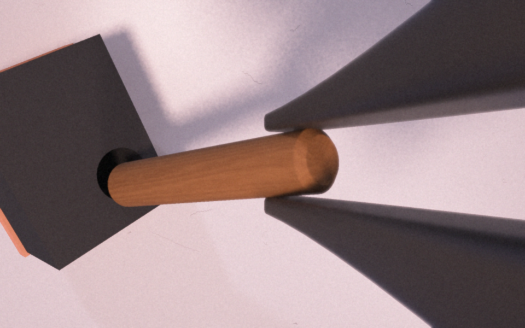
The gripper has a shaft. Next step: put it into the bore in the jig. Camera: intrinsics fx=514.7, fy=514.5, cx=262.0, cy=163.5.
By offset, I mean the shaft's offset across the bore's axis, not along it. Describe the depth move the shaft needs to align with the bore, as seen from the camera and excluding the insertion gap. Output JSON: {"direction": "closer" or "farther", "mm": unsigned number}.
{"direction": "closer", "mm": 1}

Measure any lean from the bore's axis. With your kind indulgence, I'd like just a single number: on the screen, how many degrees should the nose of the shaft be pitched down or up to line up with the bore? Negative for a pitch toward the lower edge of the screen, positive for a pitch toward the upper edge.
+7°

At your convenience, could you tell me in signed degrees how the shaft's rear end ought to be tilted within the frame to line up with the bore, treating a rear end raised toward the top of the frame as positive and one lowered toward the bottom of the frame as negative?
-7°

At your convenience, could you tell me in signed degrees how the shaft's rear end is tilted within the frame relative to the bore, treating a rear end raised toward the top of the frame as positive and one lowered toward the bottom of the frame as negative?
+7°

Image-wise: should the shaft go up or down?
Up

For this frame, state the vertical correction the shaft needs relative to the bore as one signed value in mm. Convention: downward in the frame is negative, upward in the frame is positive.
+4 mm

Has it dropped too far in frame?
Yes

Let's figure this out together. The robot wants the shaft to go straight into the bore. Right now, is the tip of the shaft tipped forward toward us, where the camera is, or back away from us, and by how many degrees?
Forward toward us, 4 degrees.

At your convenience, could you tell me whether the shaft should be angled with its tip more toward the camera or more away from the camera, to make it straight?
Away
